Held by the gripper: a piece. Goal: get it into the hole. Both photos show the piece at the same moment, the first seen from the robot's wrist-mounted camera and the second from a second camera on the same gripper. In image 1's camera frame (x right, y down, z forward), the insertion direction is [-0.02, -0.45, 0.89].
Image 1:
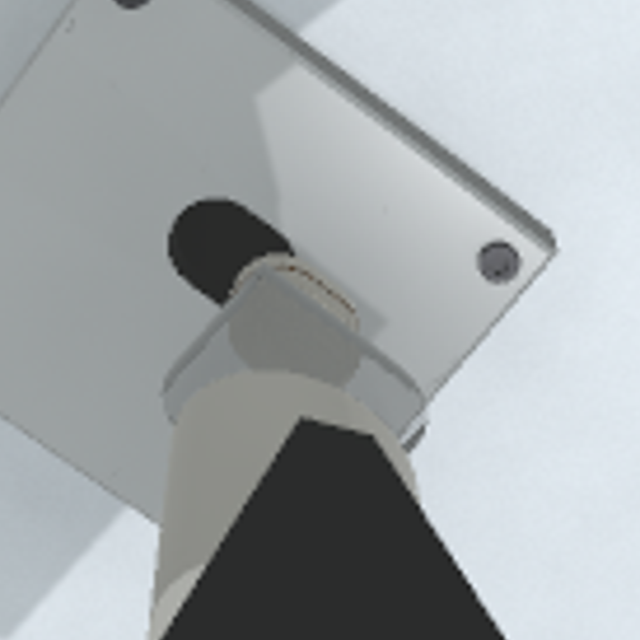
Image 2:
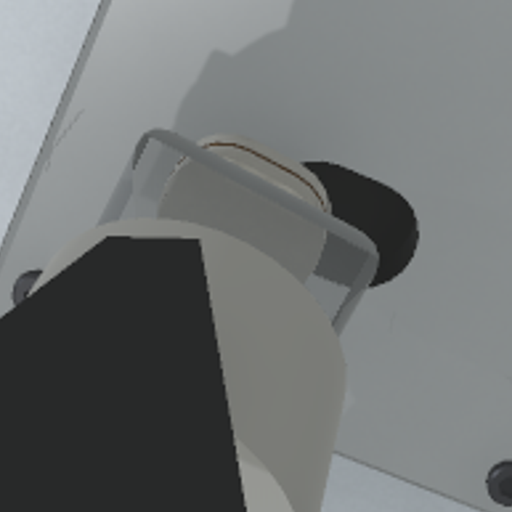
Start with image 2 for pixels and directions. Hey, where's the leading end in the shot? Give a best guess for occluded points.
[252, 199]
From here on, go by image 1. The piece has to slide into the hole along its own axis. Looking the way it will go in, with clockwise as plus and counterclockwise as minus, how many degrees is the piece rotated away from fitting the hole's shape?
+3°
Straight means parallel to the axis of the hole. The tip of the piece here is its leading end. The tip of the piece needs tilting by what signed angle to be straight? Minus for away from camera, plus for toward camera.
-4°
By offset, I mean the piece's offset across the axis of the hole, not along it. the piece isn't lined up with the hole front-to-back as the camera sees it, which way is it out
back, away from the camera
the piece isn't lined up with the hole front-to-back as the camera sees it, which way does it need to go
forward, toward the camera
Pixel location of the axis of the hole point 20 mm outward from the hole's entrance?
[215, 305]
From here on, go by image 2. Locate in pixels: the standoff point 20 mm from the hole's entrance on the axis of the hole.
[340, 297]
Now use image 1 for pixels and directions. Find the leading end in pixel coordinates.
[295, 309]
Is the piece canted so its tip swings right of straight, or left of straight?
Left
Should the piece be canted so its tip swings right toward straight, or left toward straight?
Right
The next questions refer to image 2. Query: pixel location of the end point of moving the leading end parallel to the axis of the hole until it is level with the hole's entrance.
[252, 190]
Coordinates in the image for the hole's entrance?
[339, 225]
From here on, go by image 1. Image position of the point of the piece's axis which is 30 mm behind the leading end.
[295, 412]
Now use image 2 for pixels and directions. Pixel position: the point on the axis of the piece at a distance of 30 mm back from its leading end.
[214, 290]
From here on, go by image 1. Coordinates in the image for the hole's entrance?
[232, 257]
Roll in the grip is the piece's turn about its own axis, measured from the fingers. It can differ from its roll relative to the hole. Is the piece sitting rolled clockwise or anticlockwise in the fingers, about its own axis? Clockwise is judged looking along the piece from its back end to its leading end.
clockwise
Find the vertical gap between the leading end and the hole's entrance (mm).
3 mm
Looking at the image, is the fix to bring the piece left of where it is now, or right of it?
The fix is to bring it left.
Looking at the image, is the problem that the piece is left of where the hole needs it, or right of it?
It's right of it.
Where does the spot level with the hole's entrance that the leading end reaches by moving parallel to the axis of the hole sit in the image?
[296, 302]
